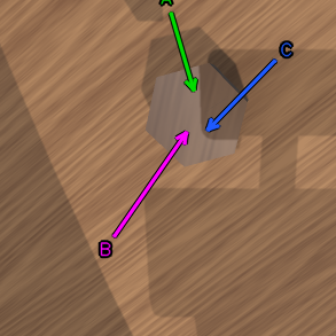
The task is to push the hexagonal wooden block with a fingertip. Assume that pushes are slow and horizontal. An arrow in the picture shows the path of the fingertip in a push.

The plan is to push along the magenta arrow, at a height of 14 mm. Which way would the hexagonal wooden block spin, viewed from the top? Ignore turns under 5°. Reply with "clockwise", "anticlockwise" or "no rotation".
no rotation
